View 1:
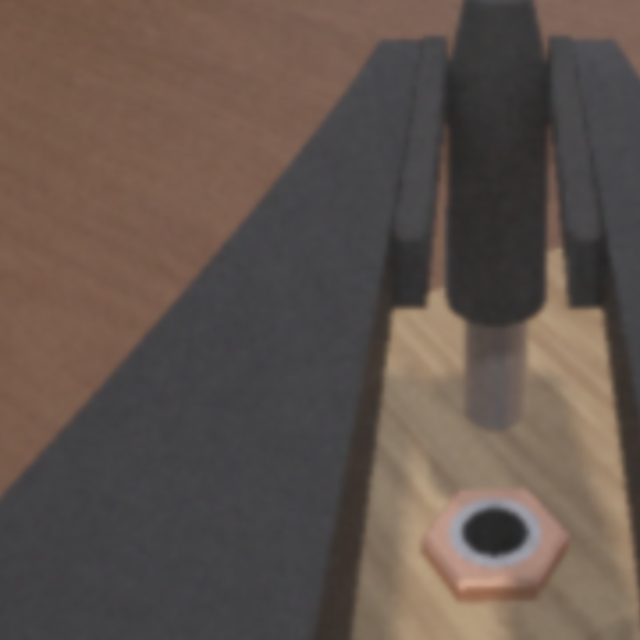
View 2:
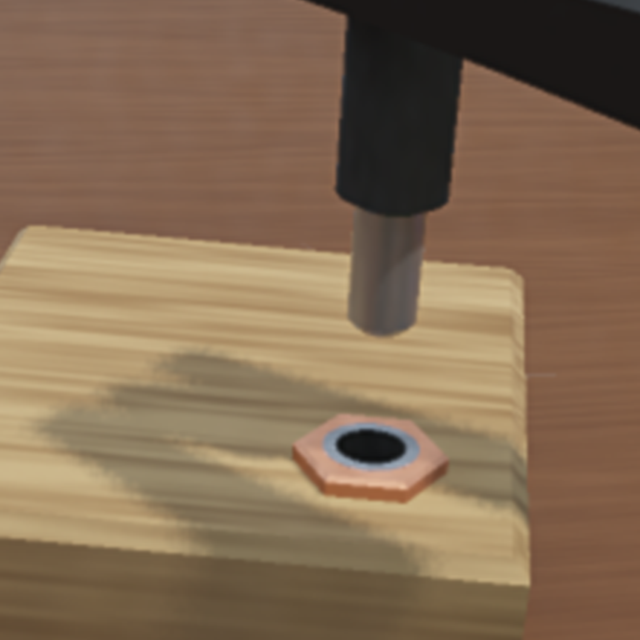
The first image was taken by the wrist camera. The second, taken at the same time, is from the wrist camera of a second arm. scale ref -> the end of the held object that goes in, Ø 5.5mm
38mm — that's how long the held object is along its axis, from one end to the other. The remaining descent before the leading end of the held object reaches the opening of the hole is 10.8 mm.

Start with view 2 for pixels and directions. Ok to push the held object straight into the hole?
Yes. It's lined up and straight, so push it straight in.
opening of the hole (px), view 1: (495, 532)
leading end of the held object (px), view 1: (495, 417)
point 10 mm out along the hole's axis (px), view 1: (494, 425)
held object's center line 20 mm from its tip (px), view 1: (497, 196)
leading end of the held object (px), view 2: (380, 326)
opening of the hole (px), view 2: (371, 446)
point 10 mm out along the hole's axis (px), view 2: (379, 335)
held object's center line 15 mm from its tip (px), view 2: (396, 141)
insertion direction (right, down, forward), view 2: [-0.07, 0.84, 0.53]
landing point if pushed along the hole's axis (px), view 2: (371, 446)
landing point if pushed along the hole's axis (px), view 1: (495, 532)
